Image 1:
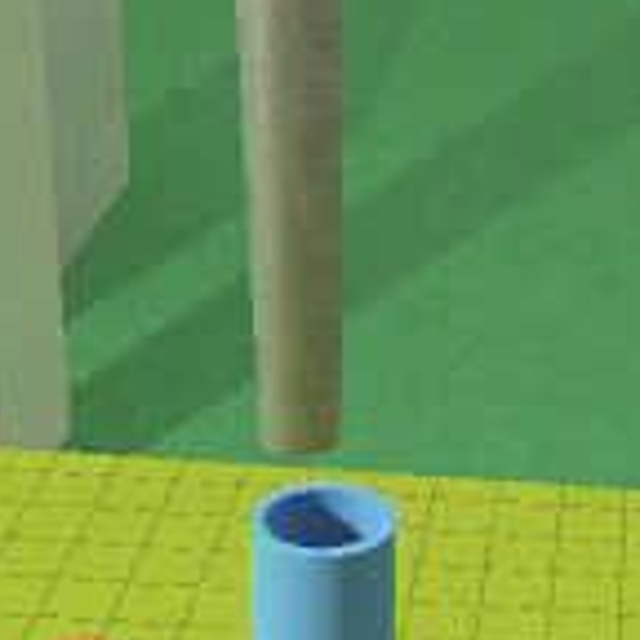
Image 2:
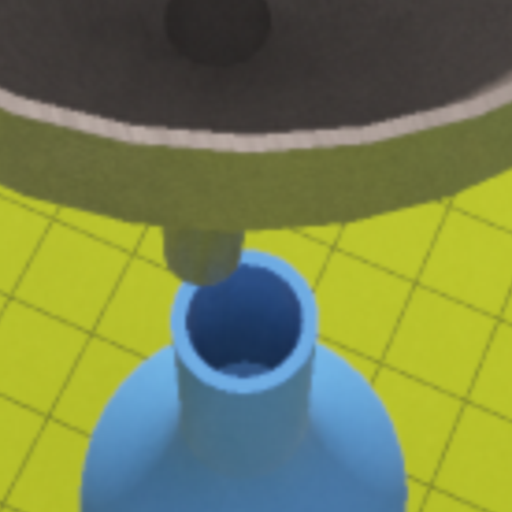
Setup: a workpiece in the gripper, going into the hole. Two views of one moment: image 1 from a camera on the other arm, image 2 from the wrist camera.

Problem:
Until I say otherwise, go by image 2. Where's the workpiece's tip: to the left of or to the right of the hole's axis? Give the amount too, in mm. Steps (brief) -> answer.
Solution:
Bottom at [202, 248], hole at [244, 320]
Gap along the axis ≈ 11.7 mm
Pushed straight in, it lands at [204, 288]
Its miss has a component of 38.9 px to the left
Scale that way ≈ 9.91 px/mm
Offset = 38.9 / 9.91 = 3.9 mm
=> Left, 3.9 mm

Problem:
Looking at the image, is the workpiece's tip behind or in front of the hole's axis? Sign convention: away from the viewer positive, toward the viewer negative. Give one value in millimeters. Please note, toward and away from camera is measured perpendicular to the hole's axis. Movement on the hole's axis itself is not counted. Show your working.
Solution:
Image 2: bottom at [202, 248], hole at [244, 320]
Image 1: bottom at [300, 439], hole at [322, 518]
Let g be the gap along the axis, d the offset away from image 2's camera, and s the offset to the right in image 2
s ≈ -3.9 mm
In image 2 it looks 6.8 mm out along the axis: 0.31 g + 0.95 d + 0.03 s = 6.8
In image 1 it looks 7.7 mm out along the axis: 0.86 g - 0.15 d + 0.48 s = 7.7
Solving: g = 11.7 mm, d = 3.5 mm
=> 3.5
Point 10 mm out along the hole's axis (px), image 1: [322, 431]
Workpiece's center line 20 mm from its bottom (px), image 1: [296, 244]
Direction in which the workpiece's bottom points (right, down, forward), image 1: [-0.06, 0.91, 0.41]
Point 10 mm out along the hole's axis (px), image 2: [244, 287]
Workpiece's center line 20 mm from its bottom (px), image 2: [207, 167]
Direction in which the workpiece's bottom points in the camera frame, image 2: [-0.09, 0.49, 0.87]
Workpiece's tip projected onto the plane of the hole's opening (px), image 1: [301, 543]
